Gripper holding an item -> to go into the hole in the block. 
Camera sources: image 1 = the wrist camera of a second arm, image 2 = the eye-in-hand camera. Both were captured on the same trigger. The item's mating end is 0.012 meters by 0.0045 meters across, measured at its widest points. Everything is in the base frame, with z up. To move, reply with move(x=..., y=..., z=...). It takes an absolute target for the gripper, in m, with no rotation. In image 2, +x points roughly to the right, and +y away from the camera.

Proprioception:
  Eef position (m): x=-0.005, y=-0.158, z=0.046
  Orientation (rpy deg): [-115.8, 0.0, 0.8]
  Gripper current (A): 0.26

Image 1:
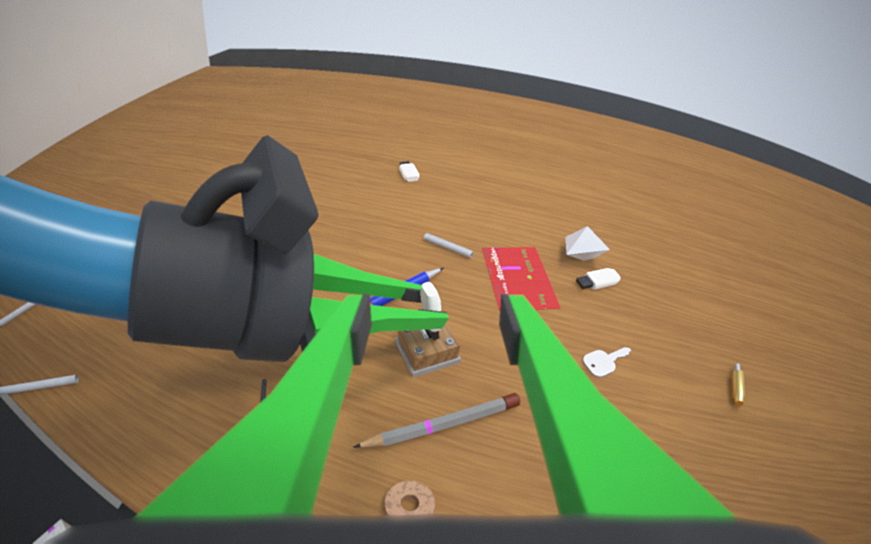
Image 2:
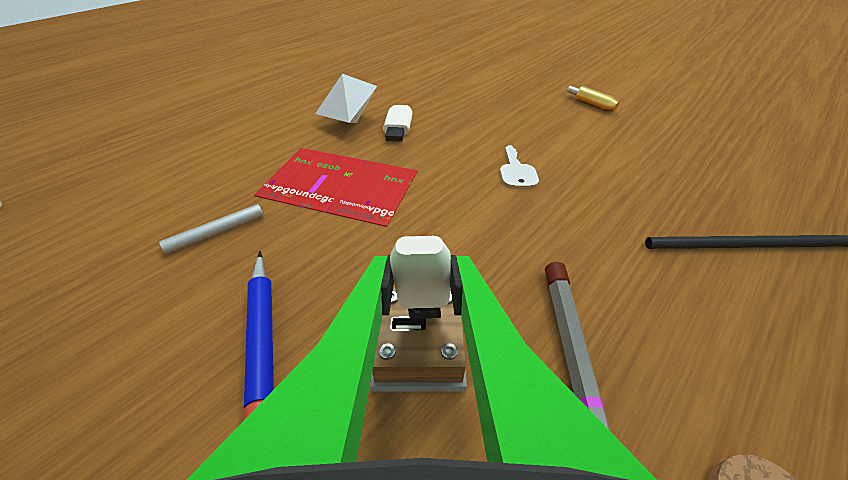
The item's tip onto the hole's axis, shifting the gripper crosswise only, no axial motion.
move(x=-0.011, y=-0.161, z=0.046)

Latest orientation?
[-115.8, 0.0, 0.8]
